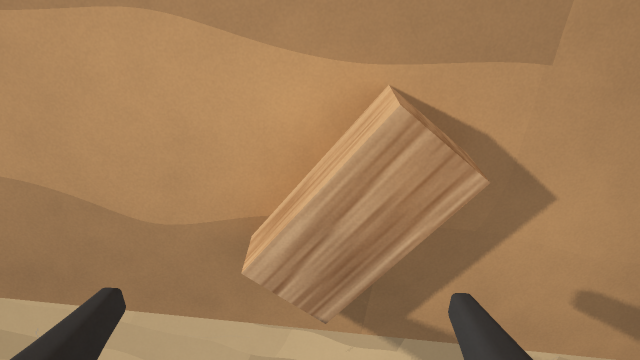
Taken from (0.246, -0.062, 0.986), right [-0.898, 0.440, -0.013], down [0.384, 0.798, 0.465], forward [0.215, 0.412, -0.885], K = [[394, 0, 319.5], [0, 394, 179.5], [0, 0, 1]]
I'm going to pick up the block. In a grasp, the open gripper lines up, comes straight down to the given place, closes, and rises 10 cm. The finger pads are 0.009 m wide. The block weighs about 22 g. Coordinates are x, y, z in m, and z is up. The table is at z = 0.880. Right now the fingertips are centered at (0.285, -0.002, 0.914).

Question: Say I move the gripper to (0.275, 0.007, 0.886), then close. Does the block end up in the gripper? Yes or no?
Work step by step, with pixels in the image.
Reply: Open fingertips: (209, 241) and (465, 245)
Their height above the table: 0.006 m
Way in: clear.
The fingers overlap it by 0.012 m from their tips.
Width at the pads: 0.044 m
Once gripped, the pads press on it about 10° from head-on.
Weight: about 22 g
Center of mass: (354, 213), 0.017 m horizontally from the middle of where it's gripped
The pads can hold that.
Answer: Yes

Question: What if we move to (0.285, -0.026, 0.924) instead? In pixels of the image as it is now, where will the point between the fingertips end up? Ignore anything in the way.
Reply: (225, 256)
